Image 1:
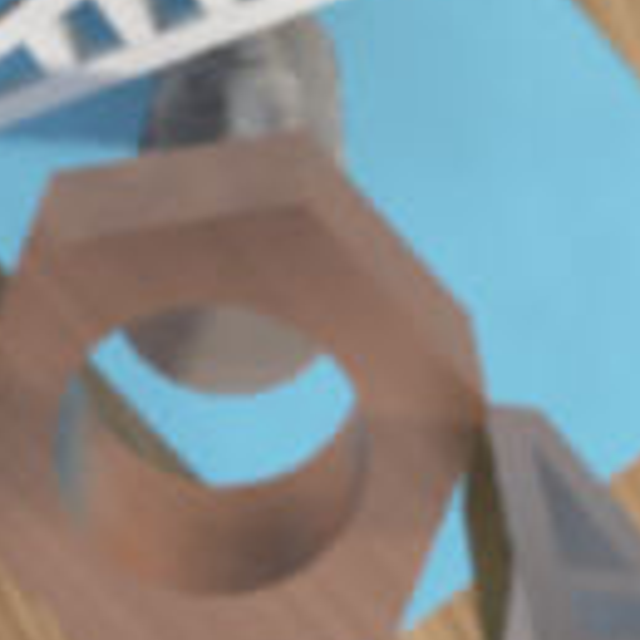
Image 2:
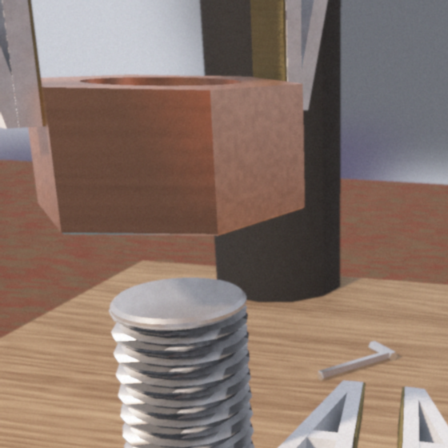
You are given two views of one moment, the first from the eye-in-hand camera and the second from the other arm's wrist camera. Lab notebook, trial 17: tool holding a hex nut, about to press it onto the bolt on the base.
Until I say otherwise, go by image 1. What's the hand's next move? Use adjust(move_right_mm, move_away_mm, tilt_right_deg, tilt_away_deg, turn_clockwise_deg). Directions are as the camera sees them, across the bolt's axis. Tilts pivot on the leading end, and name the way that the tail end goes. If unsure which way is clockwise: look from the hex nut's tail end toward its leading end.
adjust(0.1, -0.2, 0, 0, 0)
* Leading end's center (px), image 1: (220, 354)
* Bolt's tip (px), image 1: (228, 287)
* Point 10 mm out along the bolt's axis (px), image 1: (224, 326)
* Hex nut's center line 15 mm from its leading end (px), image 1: (213, 425)
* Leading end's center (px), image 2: (172, 206)
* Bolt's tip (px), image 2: (179, 296)
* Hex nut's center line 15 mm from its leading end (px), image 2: (165, 115)
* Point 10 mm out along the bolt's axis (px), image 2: (175, 241)
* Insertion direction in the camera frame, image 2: [-0.02, 0.95, 0.32]
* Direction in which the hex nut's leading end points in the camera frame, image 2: [-0.02, 0.95, 0.32]
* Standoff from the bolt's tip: 16.0 mm
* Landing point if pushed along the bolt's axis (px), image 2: (179, 296)
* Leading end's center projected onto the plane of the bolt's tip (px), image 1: (227, 290)
